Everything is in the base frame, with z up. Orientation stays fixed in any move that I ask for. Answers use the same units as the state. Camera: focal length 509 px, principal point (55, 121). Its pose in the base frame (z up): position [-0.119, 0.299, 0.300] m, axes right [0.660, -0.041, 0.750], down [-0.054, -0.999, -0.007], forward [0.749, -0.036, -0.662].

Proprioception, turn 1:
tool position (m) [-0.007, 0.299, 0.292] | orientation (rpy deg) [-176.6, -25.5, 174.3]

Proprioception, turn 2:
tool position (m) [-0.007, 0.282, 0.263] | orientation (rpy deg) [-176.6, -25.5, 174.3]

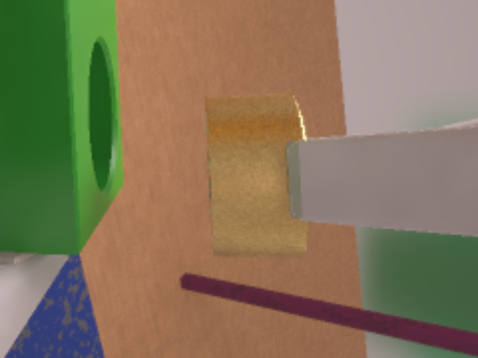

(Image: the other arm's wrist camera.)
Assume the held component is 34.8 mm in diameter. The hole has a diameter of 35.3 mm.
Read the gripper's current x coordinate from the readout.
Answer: -0.007 m

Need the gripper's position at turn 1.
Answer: [-0.007, 0.299, 0.292]
